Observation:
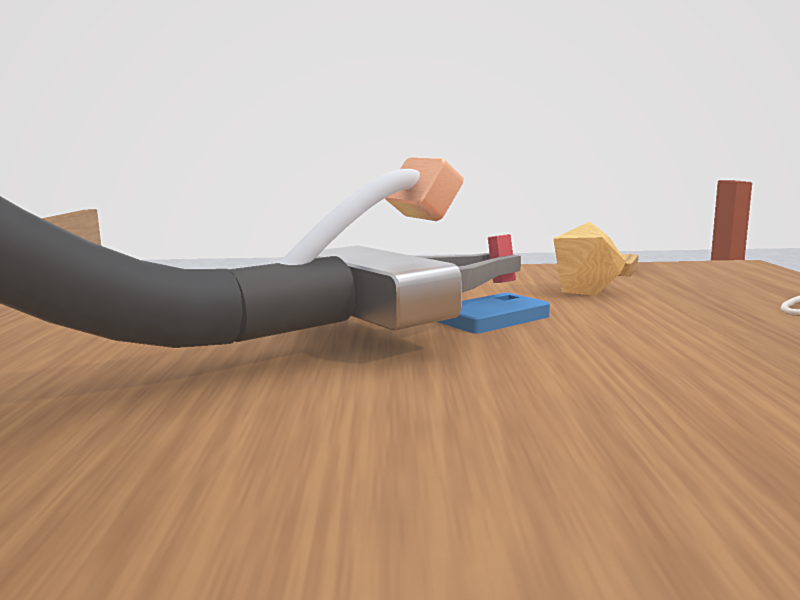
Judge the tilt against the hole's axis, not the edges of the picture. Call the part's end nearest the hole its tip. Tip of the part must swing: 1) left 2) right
1

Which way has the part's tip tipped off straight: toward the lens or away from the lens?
Toward the lens, by 8°.

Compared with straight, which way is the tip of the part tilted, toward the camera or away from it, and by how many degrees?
Toward the camera, 8°

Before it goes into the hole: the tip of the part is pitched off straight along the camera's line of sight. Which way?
Toward the lens

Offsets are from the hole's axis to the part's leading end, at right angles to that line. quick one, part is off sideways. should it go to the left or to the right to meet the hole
to the right

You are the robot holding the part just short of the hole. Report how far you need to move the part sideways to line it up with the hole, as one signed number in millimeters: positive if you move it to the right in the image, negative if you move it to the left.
+1.8 mm

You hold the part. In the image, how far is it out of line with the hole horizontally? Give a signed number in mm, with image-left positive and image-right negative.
+1.8 mm
